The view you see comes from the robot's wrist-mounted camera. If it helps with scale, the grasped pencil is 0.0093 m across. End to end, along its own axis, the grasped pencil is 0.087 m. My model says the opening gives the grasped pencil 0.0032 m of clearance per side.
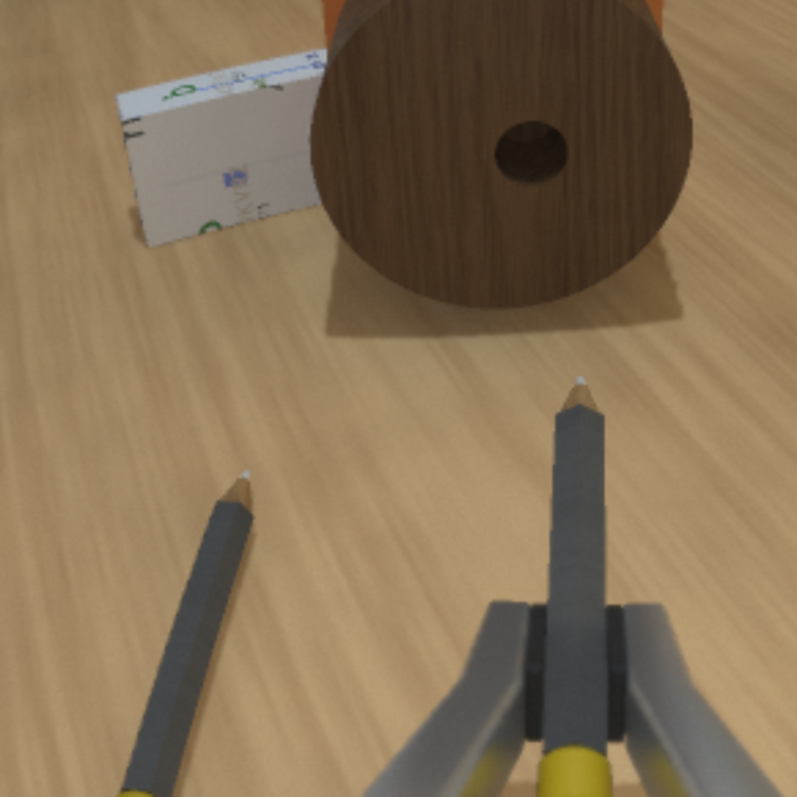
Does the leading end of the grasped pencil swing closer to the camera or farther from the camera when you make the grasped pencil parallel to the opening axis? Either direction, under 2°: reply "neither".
neither

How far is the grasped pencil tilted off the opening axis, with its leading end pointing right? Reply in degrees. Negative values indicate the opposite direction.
+6

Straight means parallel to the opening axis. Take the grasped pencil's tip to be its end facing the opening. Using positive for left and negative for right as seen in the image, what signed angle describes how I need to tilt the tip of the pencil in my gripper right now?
6°

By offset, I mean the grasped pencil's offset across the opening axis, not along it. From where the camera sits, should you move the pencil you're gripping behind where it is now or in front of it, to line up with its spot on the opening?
In front

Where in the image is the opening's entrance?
x=531, y=153

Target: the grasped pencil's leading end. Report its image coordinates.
x=580, y=378

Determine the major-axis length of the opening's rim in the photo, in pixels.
73 px

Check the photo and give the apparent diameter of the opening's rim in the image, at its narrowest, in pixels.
64 px

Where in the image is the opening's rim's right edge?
x=567, y=148

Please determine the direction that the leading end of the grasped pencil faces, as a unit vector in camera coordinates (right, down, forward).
[-0.01, -0.67, 0.74]

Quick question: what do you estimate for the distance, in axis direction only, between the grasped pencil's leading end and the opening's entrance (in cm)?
6.5 cm

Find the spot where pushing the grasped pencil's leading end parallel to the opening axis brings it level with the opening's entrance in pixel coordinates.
x=551, y=198

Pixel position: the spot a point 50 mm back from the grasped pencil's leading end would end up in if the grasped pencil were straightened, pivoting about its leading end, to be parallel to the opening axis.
x=615, y=594
